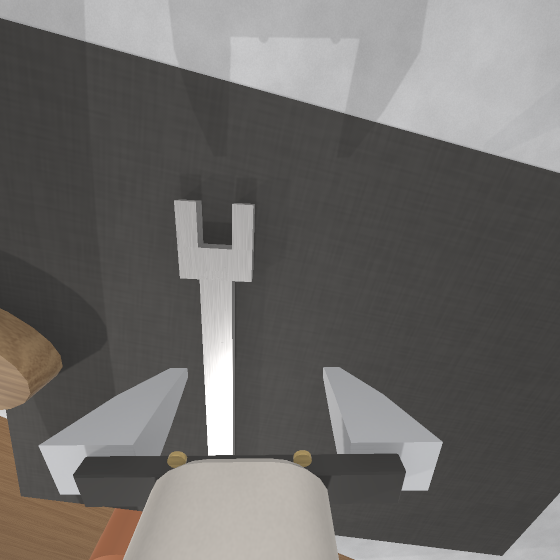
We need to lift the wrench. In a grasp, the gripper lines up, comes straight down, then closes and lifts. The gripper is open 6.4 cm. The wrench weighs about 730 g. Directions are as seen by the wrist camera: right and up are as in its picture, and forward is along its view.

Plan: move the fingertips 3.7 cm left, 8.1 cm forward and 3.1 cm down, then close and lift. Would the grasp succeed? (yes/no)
no

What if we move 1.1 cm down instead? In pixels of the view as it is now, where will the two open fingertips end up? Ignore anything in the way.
[187, 394] and [323, 393]

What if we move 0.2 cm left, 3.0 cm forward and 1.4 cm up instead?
[203, 329] and [311, 328]

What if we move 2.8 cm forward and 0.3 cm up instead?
[205, 349] and [314, 349]
